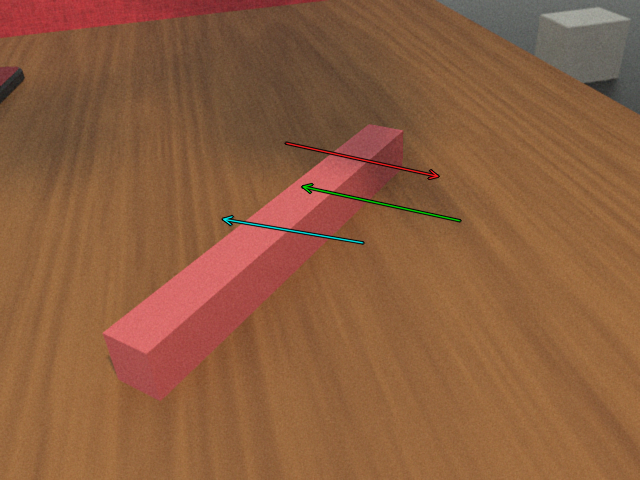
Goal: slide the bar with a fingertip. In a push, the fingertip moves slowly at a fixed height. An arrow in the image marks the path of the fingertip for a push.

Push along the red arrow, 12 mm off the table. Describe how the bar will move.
It slides, and turns clockwise by about 30° (seen from above).
